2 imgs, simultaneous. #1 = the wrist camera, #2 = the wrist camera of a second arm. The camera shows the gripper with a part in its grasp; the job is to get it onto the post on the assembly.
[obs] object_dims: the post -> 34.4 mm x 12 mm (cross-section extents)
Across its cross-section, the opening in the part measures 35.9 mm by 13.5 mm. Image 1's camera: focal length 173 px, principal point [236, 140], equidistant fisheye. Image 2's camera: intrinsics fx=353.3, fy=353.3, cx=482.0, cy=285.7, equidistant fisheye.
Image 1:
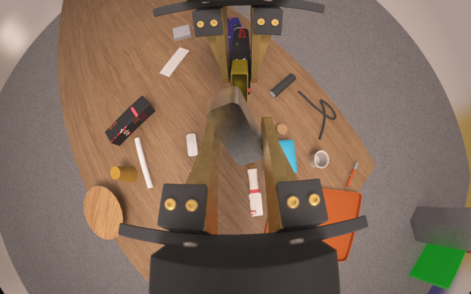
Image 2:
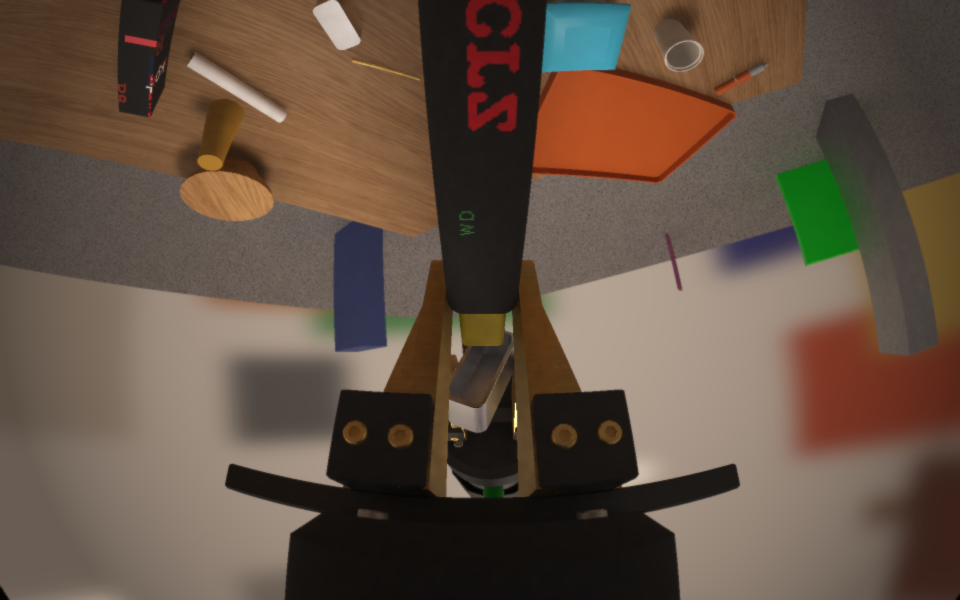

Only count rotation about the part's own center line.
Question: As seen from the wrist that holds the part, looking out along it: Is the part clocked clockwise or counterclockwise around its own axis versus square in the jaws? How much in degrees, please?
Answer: 22° counterclockwise
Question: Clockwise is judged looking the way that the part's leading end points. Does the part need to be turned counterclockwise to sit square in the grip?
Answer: no
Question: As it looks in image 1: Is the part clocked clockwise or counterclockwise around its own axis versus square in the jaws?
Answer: counterclockwise
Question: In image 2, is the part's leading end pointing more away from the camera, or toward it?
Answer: toward
